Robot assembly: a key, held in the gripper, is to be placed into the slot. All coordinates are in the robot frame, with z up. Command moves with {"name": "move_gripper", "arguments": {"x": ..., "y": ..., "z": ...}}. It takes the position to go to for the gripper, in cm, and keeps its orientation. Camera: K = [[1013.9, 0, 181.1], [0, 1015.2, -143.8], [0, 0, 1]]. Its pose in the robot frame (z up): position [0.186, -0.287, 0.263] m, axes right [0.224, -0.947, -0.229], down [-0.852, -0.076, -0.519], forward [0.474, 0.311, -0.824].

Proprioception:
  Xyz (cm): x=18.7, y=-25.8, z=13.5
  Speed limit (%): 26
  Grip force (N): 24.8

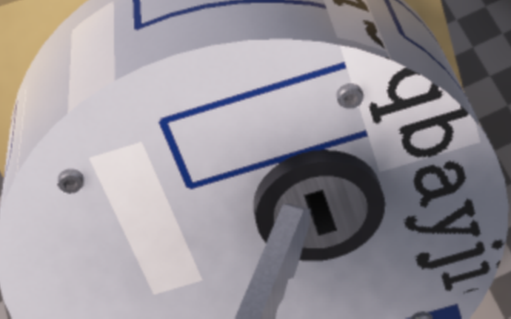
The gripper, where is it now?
x=18.7, y=-25.8, z=13.5
